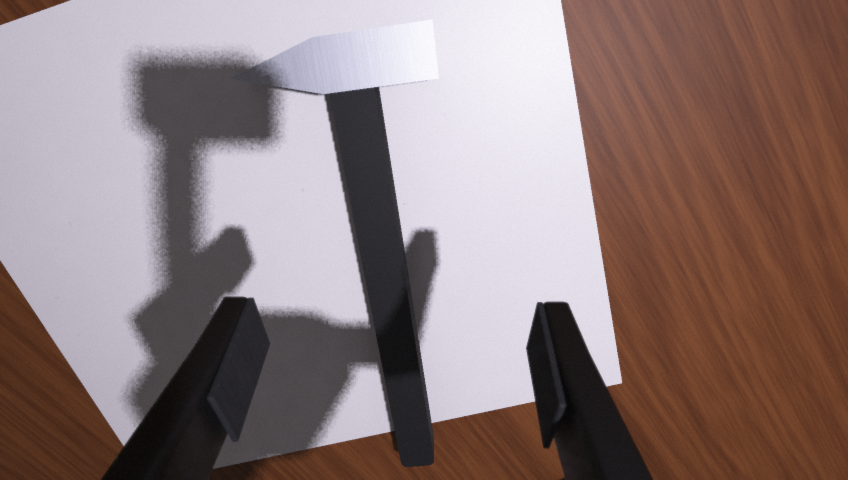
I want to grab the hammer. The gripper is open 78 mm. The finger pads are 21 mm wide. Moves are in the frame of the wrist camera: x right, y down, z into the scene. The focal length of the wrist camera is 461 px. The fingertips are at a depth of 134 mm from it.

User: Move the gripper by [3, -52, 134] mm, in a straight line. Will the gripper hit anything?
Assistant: Yes.

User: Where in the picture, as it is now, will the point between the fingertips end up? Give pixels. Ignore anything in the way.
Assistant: [415, 192]

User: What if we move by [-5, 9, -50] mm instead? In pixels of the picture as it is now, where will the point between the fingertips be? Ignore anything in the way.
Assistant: [352, 425]

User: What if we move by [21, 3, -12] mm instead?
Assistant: [473, 342]
